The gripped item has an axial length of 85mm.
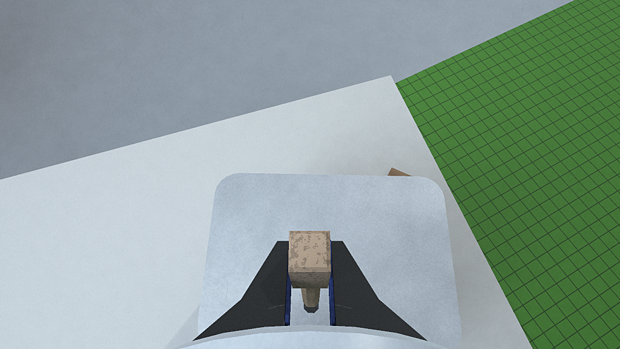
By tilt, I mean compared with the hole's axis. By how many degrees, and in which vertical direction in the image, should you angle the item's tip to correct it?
2° down
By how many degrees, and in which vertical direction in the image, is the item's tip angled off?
2° up
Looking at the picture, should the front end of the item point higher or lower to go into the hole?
lower
